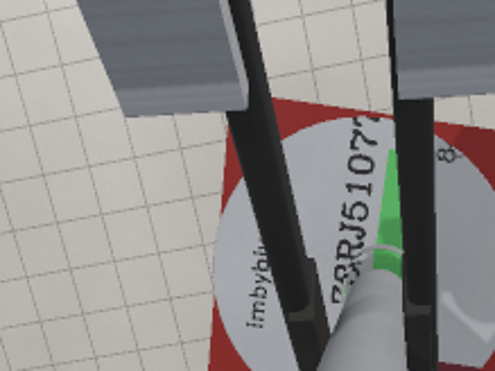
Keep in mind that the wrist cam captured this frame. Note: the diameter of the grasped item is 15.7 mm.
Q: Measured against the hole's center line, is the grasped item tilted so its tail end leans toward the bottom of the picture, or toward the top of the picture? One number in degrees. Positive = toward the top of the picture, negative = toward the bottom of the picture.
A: 0
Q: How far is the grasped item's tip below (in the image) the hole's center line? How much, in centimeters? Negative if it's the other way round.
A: 0.08
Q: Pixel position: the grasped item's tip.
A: (378, 299)
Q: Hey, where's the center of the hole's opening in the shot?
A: (379, 290)
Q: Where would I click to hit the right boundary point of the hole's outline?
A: (414, 290)
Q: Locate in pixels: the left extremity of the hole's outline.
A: (345, 290)
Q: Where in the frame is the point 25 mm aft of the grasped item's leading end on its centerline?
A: (374, 319)
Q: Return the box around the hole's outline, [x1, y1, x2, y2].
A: [345, 255, 414, 324]
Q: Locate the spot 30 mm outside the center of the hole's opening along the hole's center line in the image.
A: (374, 311)
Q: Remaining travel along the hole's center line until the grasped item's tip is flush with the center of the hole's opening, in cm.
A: Can't tell exactly from nearly end-on: about 0.00 to 1.40 cm. A look from the side would help.
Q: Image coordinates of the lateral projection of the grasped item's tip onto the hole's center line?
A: (378, 296)
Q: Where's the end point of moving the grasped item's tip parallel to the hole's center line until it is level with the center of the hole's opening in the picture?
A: (379, 293)
